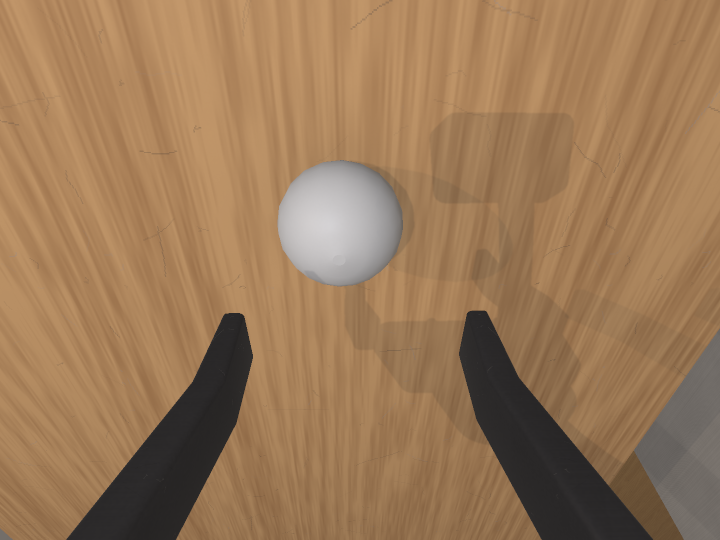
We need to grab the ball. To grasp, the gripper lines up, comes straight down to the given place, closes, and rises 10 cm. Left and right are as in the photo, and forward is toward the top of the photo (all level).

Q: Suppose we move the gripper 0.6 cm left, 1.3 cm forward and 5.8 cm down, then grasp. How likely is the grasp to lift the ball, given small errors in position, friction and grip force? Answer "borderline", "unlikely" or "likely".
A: unlikely

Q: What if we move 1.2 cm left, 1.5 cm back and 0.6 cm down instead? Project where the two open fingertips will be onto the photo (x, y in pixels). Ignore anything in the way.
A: (223, 355) and (416, 353)

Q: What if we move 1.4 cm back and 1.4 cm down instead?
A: (263, 335) and (448, 333)

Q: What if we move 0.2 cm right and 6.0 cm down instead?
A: (282, 230) and (437, 229)
